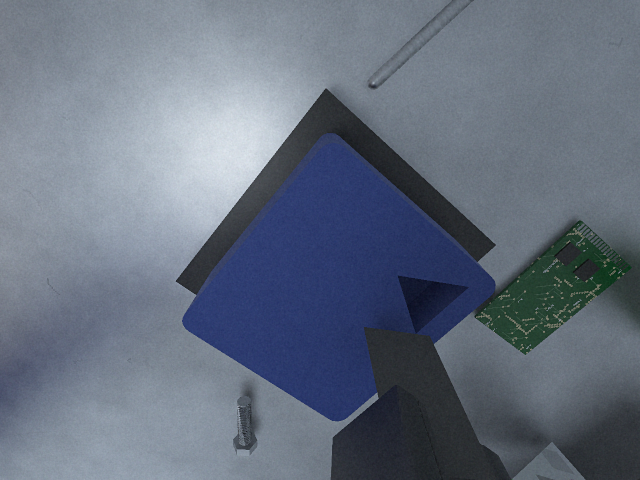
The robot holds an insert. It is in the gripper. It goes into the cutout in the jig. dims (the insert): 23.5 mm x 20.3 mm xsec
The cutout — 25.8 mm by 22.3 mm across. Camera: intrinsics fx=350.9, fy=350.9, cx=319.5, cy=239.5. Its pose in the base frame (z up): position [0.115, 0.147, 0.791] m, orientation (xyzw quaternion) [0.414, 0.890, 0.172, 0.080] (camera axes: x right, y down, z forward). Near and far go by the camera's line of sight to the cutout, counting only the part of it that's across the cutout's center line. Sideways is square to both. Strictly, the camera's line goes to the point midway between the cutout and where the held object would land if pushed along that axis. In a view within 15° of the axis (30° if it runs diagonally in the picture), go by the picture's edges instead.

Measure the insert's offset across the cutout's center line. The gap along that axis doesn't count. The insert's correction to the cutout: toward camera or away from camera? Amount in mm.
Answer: Toward camera, 8.3 mm.
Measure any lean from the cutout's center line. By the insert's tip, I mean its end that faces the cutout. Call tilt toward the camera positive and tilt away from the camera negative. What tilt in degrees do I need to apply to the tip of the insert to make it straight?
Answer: -2°
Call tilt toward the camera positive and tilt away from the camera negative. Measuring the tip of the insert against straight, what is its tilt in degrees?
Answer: +2°
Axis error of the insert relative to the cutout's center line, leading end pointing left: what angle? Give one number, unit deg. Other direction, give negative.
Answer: 0
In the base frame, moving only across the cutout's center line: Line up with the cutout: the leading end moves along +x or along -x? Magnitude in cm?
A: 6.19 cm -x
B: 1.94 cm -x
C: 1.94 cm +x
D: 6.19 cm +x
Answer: B
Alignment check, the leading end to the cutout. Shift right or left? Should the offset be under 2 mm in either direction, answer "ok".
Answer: right
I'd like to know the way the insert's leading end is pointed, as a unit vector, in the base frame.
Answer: [-0.01, -0.03, -1.00]
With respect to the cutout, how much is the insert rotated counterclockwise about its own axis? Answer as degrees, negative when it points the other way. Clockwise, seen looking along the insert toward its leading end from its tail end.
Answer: 0
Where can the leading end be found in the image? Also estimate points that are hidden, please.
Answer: [391, 346]
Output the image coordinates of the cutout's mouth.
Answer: [427, 299]
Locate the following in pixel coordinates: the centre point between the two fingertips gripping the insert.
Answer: [416, 447]
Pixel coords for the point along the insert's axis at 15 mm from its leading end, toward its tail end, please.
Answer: [401, 379]
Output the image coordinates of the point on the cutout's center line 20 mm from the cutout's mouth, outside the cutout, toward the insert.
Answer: [446, 334]
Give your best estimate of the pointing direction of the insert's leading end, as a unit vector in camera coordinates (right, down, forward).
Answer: [-0.02, -0.40, 0.92]
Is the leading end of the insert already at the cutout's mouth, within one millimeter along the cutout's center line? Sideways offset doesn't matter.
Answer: no
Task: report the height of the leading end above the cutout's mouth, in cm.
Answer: 0.74 cm
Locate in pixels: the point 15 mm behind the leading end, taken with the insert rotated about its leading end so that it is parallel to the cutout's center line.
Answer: [401, 378]
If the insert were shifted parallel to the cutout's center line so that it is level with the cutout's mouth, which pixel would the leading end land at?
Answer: [388, 333]
